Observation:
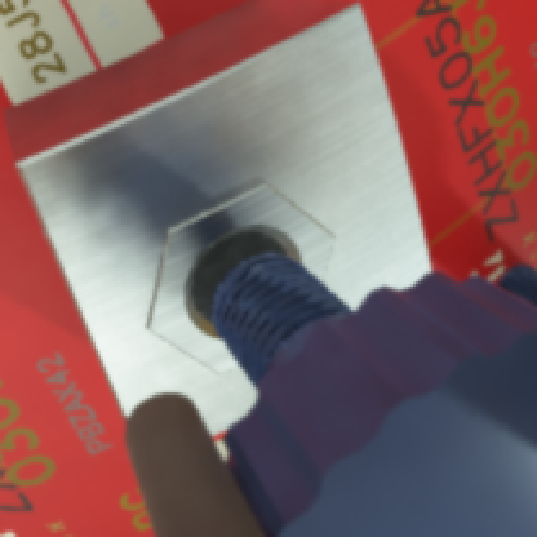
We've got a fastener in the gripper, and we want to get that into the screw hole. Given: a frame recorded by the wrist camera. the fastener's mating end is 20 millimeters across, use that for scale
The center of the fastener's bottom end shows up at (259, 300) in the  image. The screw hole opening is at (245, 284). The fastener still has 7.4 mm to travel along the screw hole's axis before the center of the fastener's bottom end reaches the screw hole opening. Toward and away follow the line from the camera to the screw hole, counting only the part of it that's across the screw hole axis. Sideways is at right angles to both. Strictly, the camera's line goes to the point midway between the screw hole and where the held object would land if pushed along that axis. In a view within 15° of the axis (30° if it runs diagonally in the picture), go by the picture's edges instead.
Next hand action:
It's lined up and straight, so slide it straight in.
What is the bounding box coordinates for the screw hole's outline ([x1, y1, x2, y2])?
[194, 234, 293, 331]
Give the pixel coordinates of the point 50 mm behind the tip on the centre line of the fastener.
(390, 446)
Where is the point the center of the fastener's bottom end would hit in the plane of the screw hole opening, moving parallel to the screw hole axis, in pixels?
(246, 285)
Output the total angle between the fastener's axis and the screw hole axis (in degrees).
0°
